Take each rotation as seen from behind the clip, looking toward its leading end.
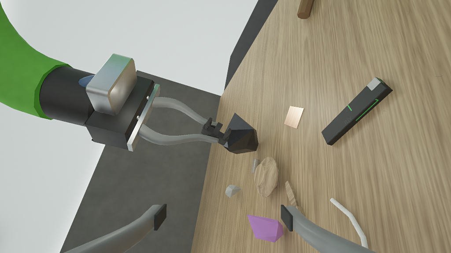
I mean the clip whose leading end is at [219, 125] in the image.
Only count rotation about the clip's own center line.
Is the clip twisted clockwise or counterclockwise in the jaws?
Counterclockwise
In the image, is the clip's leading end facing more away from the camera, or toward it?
Toward
